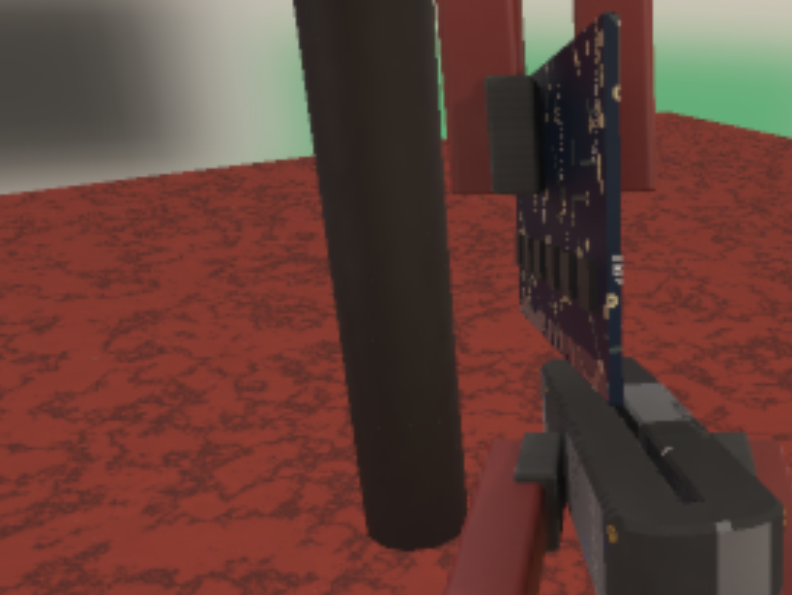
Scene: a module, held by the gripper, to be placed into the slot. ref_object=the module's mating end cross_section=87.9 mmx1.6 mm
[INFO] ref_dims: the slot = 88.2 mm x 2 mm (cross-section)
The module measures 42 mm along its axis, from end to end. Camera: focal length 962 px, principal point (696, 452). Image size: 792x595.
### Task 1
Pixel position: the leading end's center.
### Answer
(558, 347)
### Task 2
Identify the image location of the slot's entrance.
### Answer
(630, 418)
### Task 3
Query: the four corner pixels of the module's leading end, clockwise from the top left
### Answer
(521, 314), (529, 314), (619, 402), (605, 403)
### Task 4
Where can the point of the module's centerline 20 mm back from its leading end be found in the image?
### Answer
(554, 215)
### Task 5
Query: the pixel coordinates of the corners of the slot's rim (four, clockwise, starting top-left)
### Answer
(591, 371), (601, 371), (696, 495), (680, 497)
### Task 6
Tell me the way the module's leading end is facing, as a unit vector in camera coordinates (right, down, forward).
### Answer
[-0.01, 0.96, 0.26]
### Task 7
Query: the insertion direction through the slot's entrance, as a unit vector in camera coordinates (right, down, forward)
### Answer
[0.02, 0.96, 0.27]
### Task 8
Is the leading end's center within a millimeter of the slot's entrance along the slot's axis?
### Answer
No
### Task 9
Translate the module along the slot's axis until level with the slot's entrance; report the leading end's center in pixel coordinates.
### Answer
(562, 424)
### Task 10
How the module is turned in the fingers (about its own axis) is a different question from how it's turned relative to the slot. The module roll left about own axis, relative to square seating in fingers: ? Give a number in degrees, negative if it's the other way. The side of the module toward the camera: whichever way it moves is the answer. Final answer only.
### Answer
-12
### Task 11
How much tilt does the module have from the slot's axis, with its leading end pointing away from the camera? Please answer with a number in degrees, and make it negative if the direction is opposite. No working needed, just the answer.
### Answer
0
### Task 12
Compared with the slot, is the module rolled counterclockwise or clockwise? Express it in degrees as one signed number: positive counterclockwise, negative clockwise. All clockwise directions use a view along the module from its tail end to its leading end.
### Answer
3
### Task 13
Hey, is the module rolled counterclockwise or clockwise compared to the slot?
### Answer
Counterclockwise
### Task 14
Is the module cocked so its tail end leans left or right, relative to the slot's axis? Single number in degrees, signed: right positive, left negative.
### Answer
2
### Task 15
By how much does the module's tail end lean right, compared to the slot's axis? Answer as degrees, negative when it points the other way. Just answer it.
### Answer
2
